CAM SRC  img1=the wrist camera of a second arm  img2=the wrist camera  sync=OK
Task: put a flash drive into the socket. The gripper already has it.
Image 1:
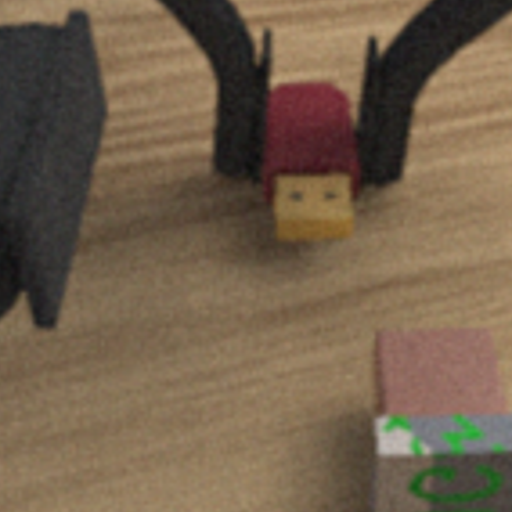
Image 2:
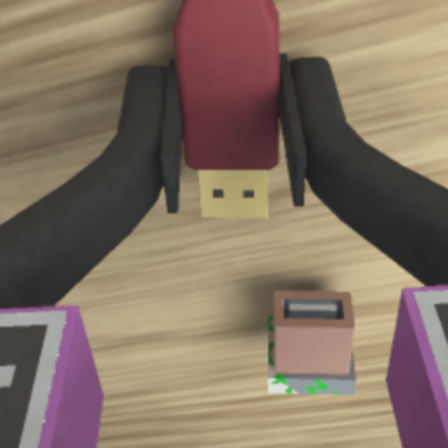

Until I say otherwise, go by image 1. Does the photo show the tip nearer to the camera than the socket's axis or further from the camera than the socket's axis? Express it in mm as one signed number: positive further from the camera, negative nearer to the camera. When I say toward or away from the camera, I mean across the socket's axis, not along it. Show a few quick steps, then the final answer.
Image 1: tip at [315, 228], socket at [431, 351]
Image 2: tip at [235, 210], socket at [313, 308]
Let g be the gap along the axis, d the offset away from image 1's camera, and s the offset to the right in image 1
s ≈ -15.0 mm
In image 1 it looks 21.4 mm out along the axis: 0.72 g - 0.7 d - 0.04 s = 21.4
In image 2 it looks 15.4 mm out along the axis: 0.58 g + 0.82 d - 0.02 s = 15.4
Solving: g = 27.7 mm, d = -1.2 mm
=> -1.2
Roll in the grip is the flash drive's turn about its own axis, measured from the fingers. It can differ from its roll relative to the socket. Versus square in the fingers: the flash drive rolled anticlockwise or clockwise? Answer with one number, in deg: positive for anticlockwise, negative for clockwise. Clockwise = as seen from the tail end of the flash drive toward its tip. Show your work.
Across its tip, its midline runs from [276, 229] to [353, 227]
Square in the fingers, that would run from [276, 226] to [353, 230]
So it's rolled about 5° clockwise
=> -5
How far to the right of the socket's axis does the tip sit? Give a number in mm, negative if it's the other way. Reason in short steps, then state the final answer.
Tip at [315, 228], socket at [431, 351]
Gap along the axis ≈ 27.8 mm
Pushed straight in, it lands at [323, 358]
Its miss has a component of 108.2 px to the left
Scale that way ≈ 7.21 px/mm
Offset = 108.2 / 7.21 = 15.0 mm
=> -15.0
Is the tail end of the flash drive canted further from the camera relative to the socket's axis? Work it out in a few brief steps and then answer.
Tip at [315, 228]
30 mm back along its center line: [307, 131]
If it were straight, that would be at [308, 118]
The difference has a component of 12.7 px further from the camera
At about 4.64 px/mm, that's 12.7 / 4.64 = 2.7 mm
Its tail end leans asin(2.7 / 30) = 5° that way, so its tip points nearer to the camera
=> Yes
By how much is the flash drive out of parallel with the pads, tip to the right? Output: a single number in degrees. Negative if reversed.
0
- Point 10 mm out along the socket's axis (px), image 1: [423, 302]
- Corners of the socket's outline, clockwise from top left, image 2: [283, 298], [342, 299], [344, 319], [283, 318]
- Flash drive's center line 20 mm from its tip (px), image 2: [231, 117]
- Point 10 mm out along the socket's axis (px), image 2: [315, 277]
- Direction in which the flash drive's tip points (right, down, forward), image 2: [0.03, 0.86, 0.51]
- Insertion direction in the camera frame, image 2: [0.04, 0.81, 0.59]
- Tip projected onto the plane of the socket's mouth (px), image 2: [240, 304]
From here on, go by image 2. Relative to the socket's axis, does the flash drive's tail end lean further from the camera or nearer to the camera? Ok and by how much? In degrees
5° further
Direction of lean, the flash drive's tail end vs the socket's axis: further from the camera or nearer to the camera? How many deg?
5° further
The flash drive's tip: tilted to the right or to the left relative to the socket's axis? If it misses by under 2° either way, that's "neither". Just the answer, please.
neither
